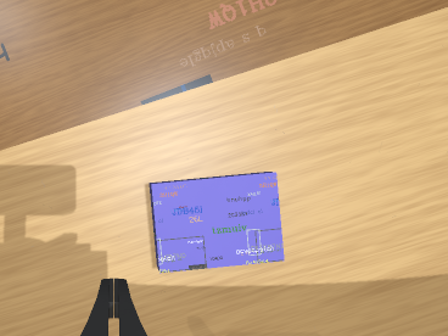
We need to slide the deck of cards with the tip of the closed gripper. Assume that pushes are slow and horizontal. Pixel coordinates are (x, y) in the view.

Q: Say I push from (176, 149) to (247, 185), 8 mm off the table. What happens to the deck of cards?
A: It slides, and turns clockwise by about 15° (seen from above).
